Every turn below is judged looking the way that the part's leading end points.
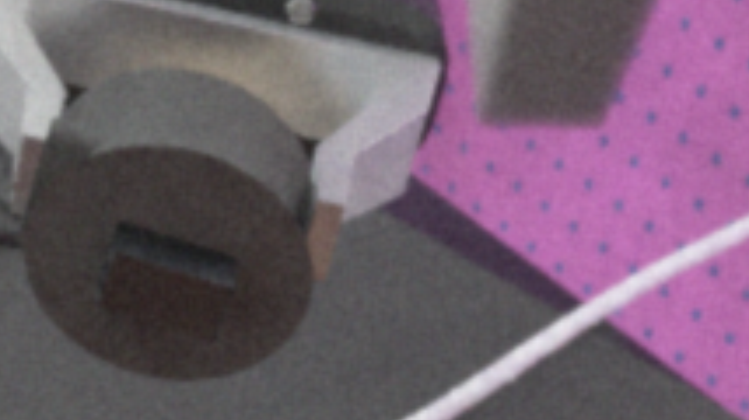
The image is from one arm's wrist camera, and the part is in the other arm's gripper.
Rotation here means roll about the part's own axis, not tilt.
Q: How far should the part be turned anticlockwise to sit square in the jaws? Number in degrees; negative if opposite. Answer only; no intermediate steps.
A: -5.6

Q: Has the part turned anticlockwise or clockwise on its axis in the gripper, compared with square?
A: anticlockwise

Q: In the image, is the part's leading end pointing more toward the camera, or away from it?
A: toward
